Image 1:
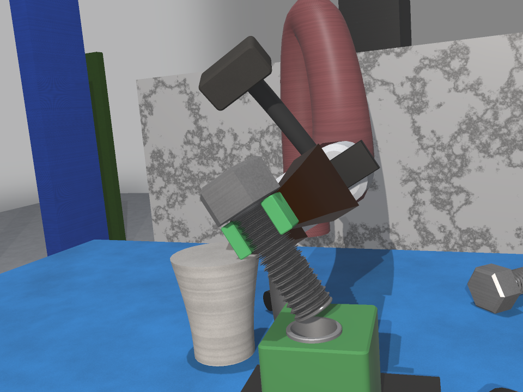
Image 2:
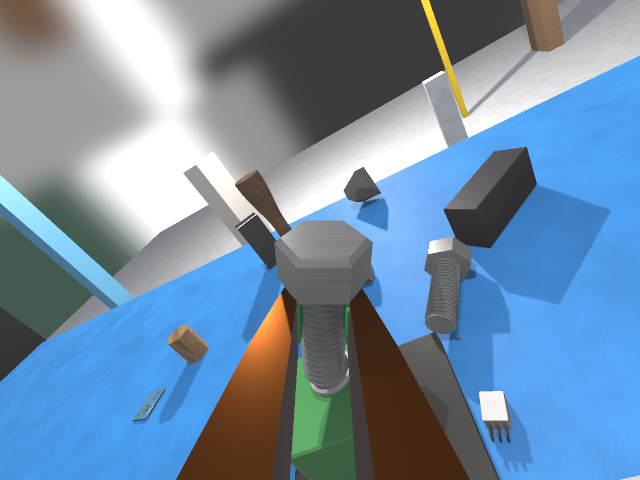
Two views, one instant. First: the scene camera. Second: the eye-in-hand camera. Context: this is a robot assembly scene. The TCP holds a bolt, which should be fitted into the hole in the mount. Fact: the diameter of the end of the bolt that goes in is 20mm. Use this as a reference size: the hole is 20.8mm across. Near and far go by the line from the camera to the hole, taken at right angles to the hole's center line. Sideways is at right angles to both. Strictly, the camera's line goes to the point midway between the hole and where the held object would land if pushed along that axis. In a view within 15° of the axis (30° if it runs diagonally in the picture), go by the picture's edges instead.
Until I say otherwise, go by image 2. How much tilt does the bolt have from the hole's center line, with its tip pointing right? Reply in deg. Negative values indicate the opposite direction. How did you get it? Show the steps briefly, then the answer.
Tip at [323, 368]
50 mm back along its center line: [323, 287]
If it were straight, that would be at [262, 297]
The difference has a component of 51.6 px right
At about 2.5 px/mm, that's 51.6 / 2.5 = 20.6 mm
Its back end leans asin(20.6 / 50) = 24° that way, so its tip points left
Final answer: -24
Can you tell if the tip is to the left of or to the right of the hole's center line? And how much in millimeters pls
left, 2.2 mm
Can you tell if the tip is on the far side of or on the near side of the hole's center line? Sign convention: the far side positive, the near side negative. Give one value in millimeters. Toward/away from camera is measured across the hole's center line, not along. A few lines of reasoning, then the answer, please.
Image 2: tip at [323, 368], hole at [330, 369]
Image 1: tip at [314, 310], hole at [313, 327]
Let g be the gap along the axis, d the offset away from image 2's camera, and s the offset to the right in image 2
s ≈ -2.2 mm
In image 2 it looks 2.4 mm out along the axis: 0.73 g + 0.68 d + 0.01 s = 2.4
In image 1 it looks 7.2 mm out along the axis: 0.92 g - 0.38 d - 0.13 s = 7.2
Solving: g = 6.2 mm, d = -3.1 mm
Final answer: -3.1
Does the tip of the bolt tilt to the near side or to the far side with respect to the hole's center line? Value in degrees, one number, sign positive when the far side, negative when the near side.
19
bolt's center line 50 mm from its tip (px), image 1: [254, 216]
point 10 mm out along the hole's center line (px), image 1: [312, 305]
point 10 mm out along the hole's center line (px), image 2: [320, 357]
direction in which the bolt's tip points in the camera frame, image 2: [0.00, 0.86, 0.50]
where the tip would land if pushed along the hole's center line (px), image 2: [329, 376]
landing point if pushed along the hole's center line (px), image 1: [315, 323]
